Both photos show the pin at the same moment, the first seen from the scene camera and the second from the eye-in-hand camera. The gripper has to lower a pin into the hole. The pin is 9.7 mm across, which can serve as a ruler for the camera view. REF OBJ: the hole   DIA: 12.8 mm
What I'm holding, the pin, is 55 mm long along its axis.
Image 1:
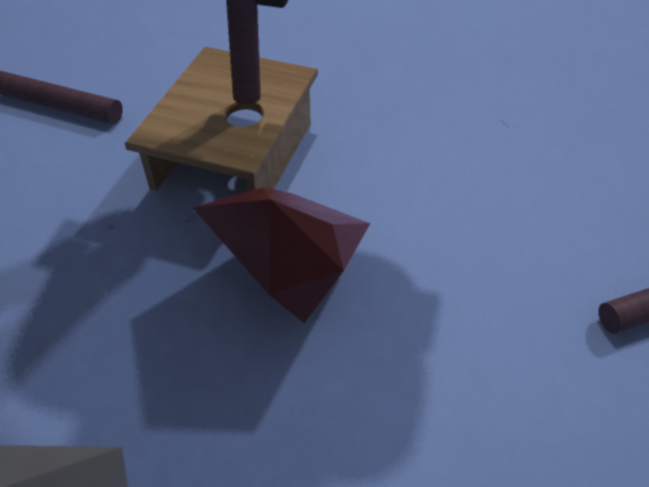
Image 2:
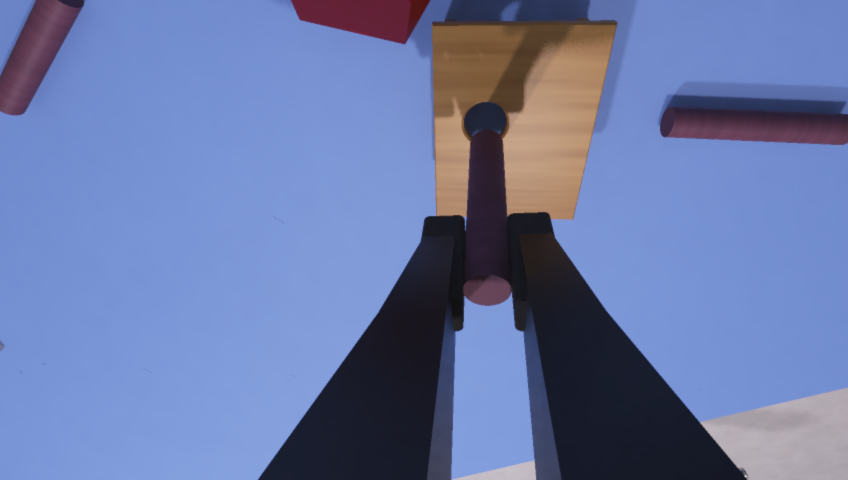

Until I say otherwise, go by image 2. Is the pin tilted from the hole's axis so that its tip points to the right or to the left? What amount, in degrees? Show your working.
Tip at (486, 144)
50 mm back along its center line: (487, 270)
If it were straight, that would be at (490, 254)
The difference has a component of 4.5 px to the left
At about 4.89 px/mm, that's 4.5 / 4.89 = 0.9 mm
Its rear end leans asin(0.9 / 50) = 1° that way, so its tip points to the right
Final answer: right, 1°

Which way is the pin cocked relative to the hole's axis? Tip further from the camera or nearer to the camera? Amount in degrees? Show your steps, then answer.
Tip at (486, 144)
50 mm back along its center line: (487, 270)
If it were straight, that would be at (490, 254)
The difference has a component of 16.5 px further from the camera
At about 3.63 px/mm, that's 16.5 / 3.63 = 4.5 mm
Its rear end leans asin(4.5 / 50) = 5° that way, so its tip points nearer to the camera
Final answer: nearer, 5°

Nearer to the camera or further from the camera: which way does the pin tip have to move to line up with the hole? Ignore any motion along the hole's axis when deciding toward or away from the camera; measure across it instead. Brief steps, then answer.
Image 2: tip at (486, 144), hole at (485, 124)
Image 1: tip at (246, 96), hole at (243, 113)
Let g be the gap along the axis, d the offset away from image 2's camera, and s the offset to the right in image 2
s ≈ 0.1 mm
In image 2 it looks 5.8 mm out along the axis: 0.4 g + 0.92 d = 5.8
In image 1 it looks 5.6 mm out along the axis: 0.79 g + 0.56 d + 0.23 s = 5.6
Solving: g = 3.7 mm, d = 4.7 mm
Final answer: nearer
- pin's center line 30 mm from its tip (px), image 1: (242, 13)
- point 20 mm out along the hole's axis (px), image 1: (237, 63)
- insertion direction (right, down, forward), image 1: [0.00, 0.66, 0.75]
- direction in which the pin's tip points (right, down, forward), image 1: [-0.04, 0.72, 0.70]
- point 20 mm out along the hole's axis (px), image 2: (486, 155)
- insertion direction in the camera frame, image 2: [0.08, -0.62, 0.78]
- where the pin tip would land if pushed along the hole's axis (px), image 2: (486, 139)
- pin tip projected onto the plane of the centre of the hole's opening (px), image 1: (247, 105)

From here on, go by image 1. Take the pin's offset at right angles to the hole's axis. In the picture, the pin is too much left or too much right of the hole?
Too much right

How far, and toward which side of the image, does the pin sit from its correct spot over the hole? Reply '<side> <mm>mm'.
right 1.7mm
